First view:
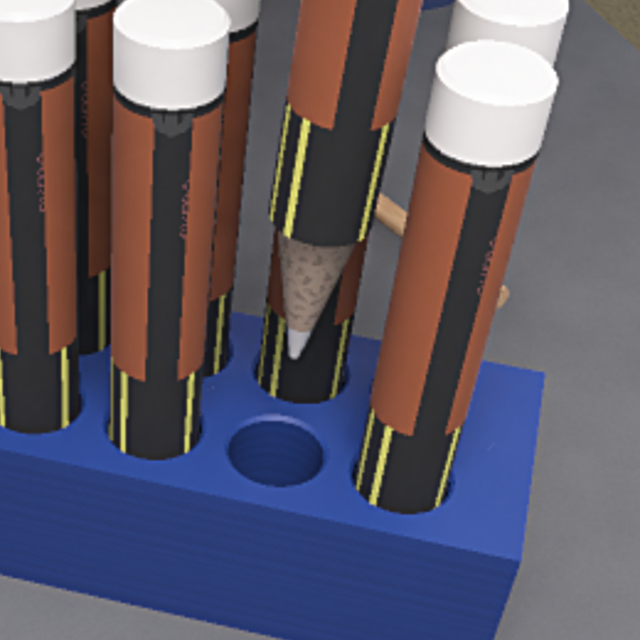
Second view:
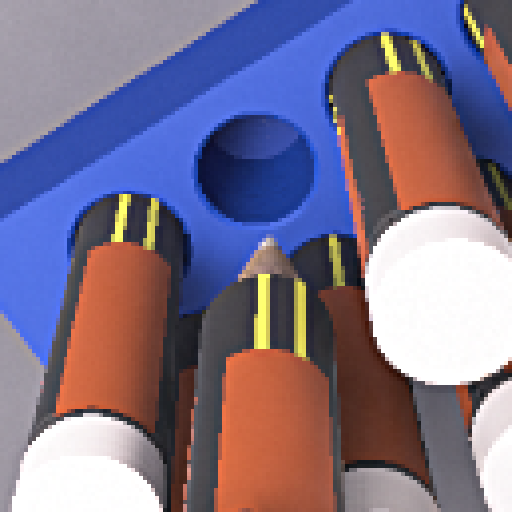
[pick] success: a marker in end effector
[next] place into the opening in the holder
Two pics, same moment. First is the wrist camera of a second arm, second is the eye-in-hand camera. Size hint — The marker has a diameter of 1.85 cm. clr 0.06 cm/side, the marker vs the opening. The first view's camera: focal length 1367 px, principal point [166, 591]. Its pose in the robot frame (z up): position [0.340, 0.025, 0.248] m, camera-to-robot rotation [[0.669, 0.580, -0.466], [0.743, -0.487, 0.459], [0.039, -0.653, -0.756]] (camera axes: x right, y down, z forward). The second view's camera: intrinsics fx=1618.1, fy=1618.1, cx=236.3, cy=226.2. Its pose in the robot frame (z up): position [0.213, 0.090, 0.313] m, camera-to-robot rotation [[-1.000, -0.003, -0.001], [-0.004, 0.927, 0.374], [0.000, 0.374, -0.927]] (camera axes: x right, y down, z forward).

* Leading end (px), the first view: [294, 355]
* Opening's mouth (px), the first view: [276, 449]
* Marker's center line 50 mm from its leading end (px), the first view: [338, 119]
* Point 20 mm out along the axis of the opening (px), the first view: [286, 373]
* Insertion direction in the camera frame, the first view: [-0.04, 0.65, 0.76]
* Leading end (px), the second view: [269, 242]
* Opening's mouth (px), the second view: [256, 172]
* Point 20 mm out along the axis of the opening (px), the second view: [257, 216]
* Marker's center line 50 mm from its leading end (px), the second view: [266, 400]
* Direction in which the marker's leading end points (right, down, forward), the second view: [0.03, -0.40, 0.92]
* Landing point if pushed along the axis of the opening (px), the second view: [267, 193]
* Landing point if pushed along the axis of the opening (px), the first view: [282, 436]
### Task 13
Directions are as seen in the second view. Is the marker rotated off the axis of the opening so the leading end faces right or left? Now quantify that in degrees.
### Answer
Right, 1.6 degrees
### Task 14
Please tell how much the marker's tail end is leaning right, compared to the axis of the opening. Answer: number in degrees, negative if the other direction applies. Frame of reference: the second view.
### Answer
-1.6
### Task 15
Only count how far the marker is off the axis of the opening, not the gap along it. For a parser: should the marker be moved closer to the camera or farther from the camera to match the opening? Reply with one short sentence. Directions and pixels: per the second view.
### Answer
It should be moved closer to the camera.
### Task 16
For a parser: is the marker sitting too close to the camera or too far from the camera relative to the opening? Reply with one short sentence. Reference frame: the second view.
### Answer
It is too far from the camera.
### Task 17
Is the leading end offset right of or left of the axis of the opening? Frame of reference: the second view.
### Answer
Right
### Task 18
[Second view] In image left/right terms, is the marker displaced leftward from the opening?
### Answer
No
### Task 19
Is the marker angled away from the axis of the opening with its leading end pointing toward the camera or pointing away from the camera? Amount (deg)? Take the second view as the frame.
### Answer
Toward, 1.4 degrees
